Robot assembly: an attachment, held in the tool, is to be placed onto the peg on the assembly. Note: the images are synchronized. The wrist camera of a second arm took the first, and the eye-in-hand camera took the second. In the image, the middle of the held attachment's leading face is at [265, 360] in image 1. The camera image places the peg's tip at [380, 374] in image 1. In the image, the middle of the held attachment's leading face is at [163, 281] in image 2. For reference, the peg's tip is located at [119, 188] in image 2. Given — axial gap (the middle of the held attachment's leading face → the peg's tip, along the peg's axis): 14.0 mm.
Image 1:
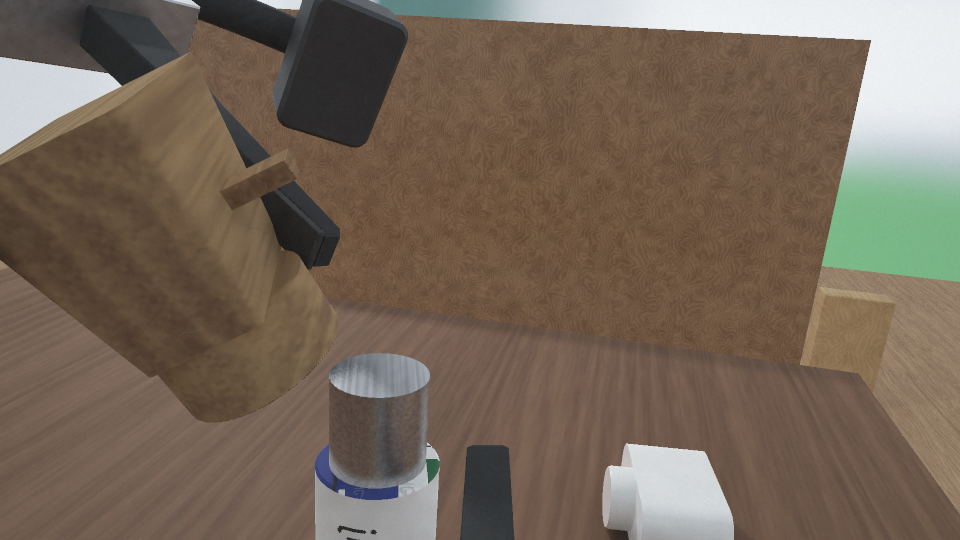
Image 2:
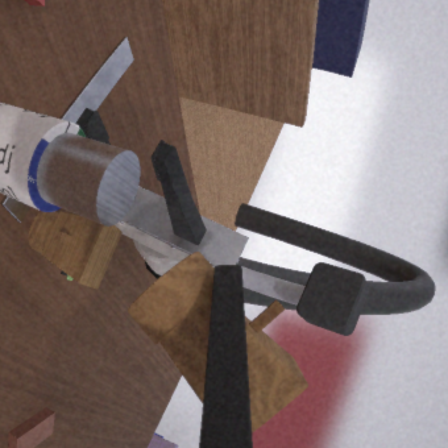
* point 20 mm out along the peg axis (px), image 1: [382, 288]
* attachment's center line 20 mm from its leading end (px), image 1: [199, 271]
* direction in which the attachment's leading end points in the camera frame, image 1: [0.40, 0.79, 0.47]
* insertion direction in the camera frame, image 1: [-0.06, 0.95, 0.29]
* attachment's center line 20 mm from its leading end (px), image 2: [205, 330]
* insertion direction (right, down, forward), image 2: [-0.92, -0.28, 0.27]
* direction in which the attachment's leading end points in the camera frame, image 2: [-0.66, -0.72, 0.19]
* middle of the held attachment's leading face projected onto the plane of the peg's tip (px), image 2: [125, 266]
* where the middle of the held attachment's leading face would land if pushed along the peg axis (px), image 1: [267, 429]
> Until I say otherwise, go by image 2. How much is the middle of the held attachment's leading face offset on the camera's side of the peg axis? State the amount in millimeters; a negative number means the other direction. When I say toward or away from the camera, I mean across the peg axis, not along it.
-22.4
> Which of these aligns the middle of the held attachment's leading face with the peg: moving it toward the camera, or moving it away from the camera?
toward
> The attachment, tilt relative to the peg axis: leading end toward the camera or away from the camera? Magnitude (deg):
9.2° toward
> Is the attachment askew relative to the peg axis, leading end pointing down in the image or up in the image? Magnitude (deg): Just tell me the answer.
28.8° up
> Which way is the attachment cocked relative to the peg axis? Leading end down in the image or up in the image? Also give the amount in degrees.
28.8° up
